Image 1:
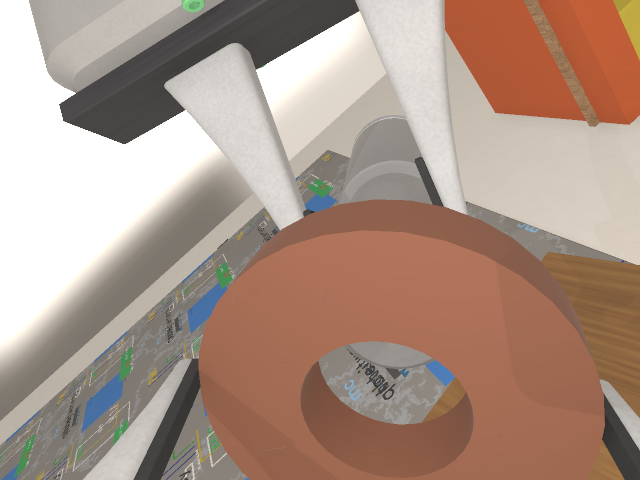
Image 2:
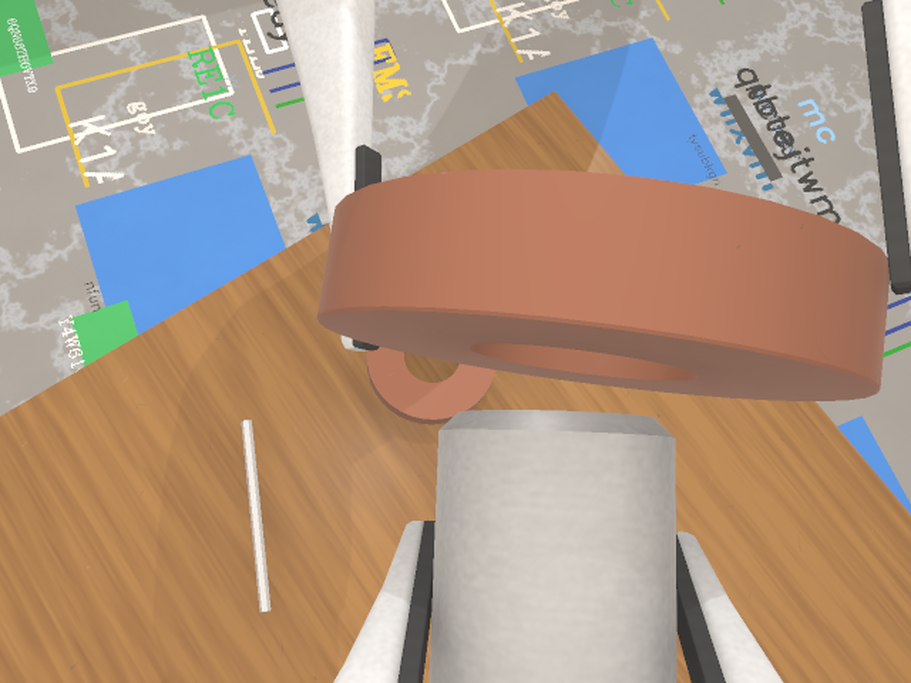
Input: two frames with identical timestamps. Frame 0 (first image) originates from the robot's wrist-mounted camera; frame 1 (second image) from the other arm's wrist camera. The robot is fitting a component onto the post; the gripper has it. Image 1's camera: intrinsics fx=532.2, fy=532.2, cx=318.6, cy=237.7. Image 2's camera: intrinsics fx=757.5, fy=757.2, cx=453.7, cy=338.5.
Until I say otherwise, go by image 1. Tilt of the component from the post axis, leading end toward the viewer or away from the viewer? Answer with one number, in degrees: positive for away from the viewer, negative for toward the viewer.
-1
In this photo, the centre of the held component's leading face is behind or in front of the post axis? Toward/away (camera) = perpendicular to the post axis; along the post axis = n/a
Behind
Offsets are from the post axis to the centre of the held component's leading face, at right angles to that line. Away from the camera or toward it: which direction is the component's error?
Away from the camera.
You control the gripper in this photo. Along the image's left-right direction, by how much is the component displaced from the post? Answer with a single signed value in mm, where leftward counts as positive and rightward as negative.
+1 mm
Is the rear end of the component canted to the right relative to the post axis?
No
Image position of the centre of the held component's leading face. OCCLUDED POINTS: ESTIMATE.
[392, 364]
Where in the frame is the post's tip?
[397, 318]
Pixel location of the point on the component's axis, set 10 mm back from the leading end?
[385, 404]
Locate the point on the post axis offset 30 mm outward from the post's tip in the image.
[400, 442]
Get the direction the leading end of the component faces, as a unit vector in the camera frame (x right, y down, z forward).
[0.23, -0.41, 0.88]
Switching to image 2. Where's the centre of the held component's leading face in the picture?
[579, 363]
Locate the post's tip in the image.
[554, 416]
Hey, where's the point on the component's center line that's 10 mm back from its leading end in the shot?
[590, 279]
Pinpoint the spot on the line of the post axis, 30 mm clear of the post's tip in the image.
[558, 154]
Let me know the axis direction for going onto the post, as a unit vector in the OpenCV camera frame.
[-0.04, 0.99, -0.15]
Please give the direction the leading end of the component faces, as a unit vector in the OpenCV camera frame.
[-0.14, 0.98, -0.11]
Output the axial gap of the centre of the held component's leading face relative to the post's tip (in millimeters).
6
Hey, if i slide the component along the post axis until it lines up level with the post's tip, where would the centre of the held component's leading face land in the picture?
[579, 419]
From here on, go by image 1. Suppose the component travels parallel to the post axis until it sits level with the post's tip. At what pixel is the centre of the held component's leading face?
[392, 343]
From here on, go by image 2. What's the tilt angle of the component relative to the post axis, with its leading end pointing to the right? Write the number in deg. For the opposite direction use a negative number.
-6
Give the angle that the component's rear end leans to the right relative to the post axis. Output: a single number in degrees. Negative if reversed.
6
